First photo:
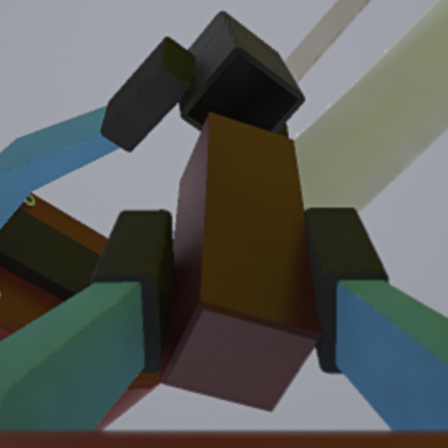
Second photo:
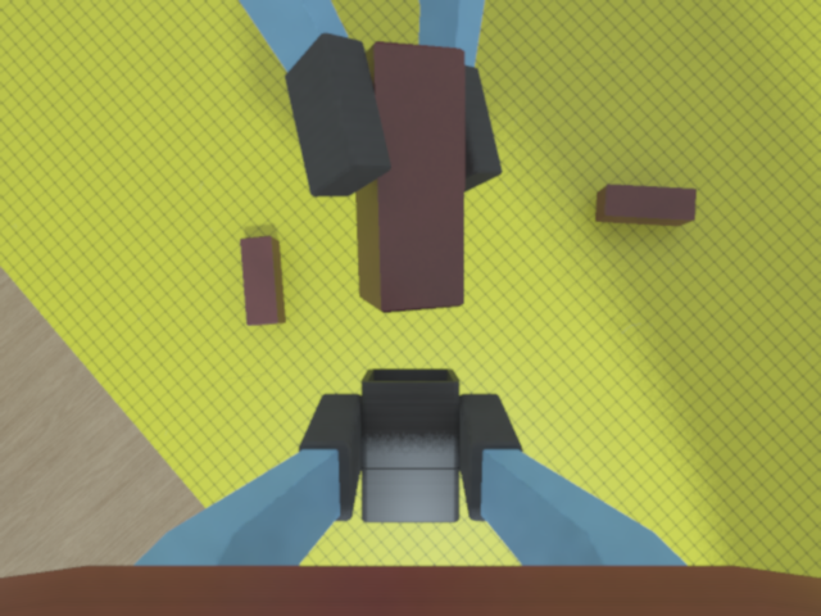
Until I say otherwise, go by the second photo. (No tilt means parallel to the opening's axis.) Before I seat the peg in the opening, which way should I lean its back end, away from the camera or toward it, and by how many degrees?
Away from the camera, by 10.1 degrees.
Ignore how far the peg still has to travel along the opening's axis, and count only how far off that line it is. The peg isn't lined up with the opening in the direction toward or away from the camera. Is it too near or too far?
Too near
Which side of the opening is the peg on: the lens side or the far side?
the lens side
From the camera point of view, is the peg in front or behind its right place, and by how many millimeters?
In front, 6 mm
